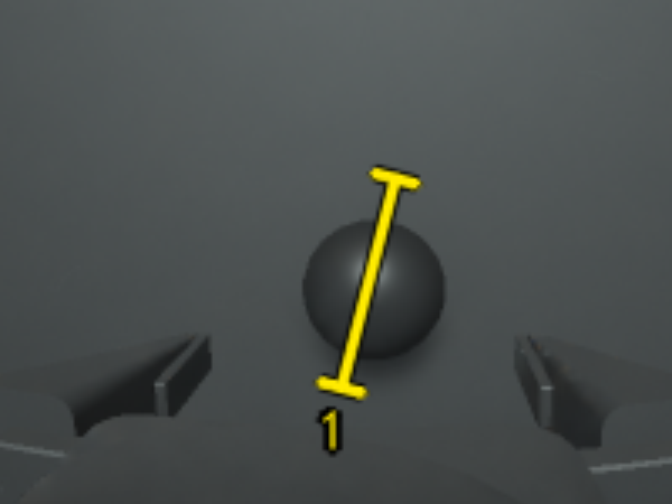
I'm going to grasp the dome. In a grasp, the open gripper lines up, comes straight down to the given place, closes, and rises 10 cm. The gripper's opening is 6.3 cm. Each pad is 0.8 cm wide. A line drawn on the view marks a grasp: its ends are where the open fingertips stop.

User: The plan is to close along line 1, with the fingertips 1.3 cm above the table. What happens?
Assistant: It slips out of the fingers as they lift.
